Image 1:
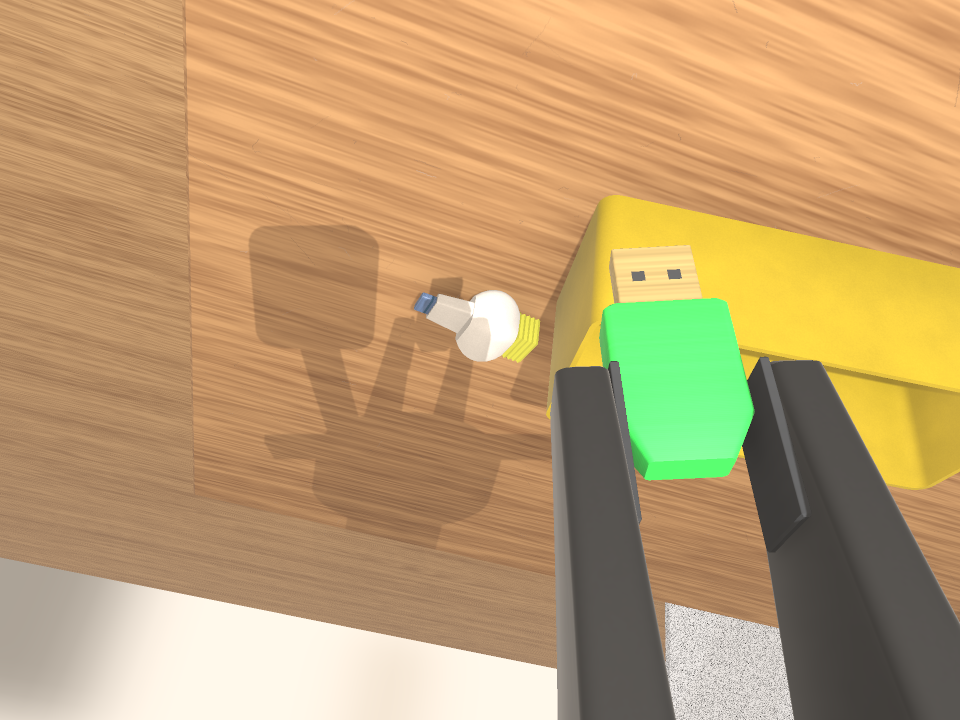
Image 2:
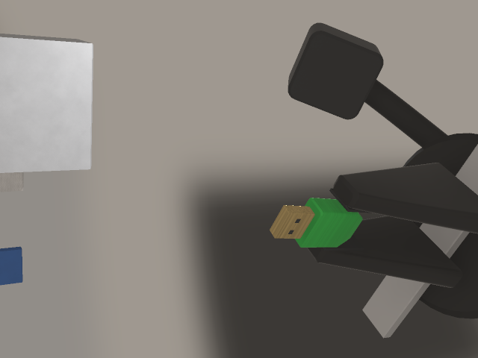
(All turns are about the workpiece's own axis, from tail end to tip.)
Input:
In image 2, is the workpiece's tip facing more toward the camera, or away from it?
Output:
Toward
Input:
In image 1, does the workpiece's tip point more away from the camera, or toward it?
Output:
Away
